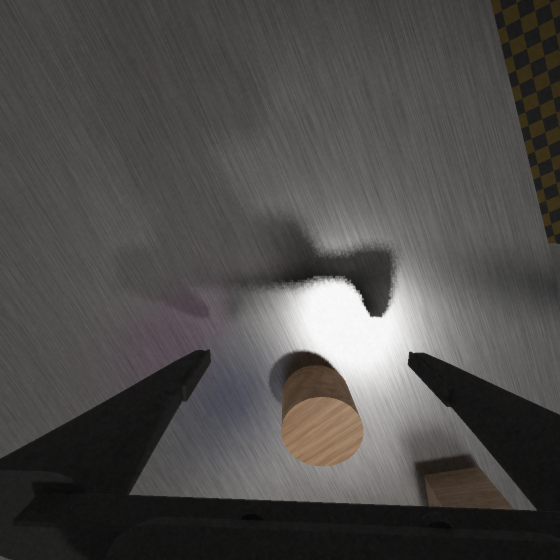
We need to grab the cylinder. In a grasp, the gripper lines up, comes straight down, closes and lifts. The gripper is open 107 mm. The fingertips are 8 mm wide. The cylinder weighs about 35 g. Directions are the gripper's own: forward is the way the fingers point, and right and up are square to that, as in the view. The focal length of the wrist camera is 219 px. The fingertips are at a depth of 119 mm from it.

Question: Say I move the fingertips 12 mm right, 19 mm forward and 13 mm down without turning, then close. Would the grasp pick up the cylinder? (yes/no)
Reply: no

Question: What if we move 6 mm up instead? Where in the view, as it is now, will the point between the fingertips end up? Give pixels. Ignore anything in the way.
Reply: [307, 347]

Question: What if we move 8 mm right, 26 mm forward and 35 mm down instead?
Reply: [315, 383]

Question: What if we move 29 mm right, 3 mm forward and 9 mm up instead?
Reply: [361, 338]
